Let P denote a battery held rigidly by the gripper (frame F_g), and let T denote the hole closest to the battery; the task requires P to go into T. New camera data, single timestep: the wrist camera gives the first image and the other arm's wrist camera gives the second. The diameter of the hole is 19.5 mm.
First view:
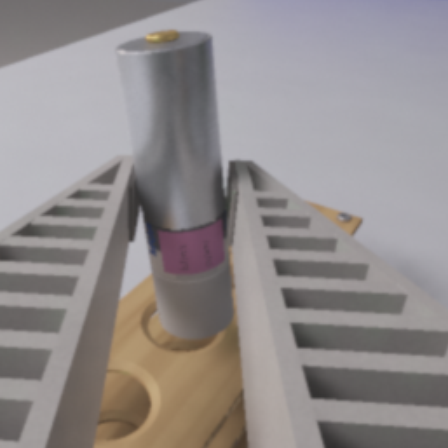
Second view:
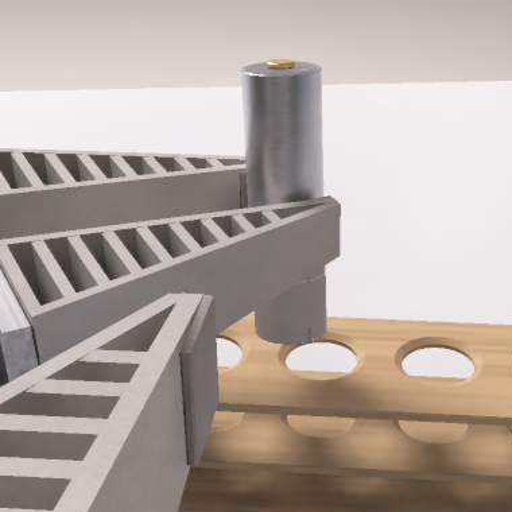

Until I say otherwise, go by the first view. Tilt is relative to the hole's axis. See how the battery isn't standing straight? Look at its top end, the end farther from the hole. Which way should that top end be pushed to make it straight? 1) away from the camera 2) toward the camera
2

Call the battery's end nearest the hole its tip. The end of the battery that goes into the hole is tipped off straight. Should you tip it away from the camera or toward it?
away

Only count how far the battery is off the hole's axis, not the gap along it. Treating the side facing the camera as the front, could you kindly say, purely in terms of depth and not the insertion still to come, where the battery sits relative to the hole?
In front of it

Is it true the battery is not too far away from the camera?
Yes

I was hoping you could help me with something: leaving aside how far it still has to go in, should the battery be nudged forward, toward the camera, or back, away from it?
back

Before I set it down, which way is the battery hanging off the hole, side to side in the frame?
Right

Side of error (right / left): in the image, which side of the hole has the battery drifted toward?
Right

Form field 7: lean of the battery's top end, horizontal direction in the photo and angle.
Left, 9°

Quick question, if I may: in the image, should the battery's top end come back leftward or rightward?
It should come back 9° rightward.

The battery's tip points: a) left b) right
b
